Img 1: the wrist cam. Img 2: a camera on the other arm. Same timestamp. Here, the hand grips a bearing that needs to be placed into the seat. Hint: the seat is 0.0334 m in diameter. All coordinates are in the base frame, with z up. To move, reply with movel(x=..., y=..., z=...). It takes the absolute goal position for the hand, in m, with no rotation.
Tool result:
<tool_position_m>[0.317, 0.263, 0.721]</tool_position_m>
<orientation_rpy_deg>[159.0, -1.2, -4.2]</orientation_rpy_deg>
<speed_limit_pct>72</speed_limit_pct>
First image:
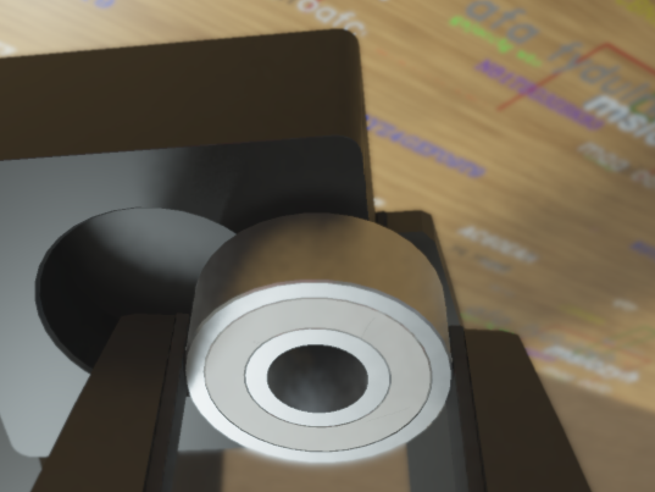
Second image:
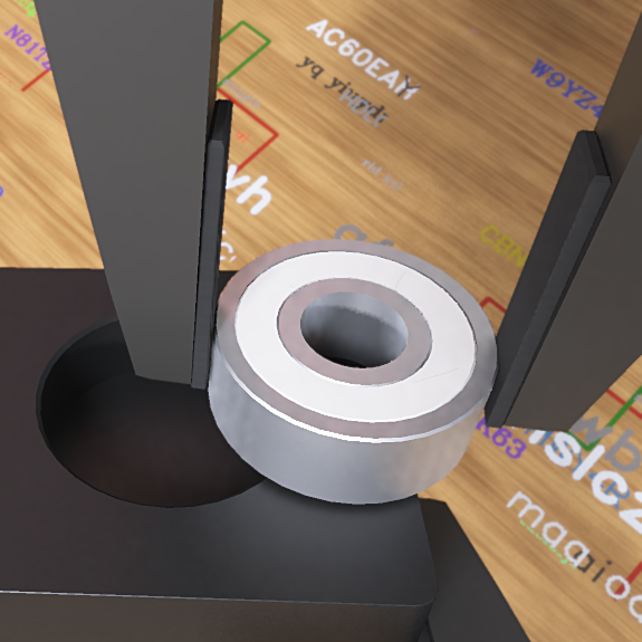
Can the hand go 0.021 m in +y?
movel(x=0.317, y=0.284, z=0.721)
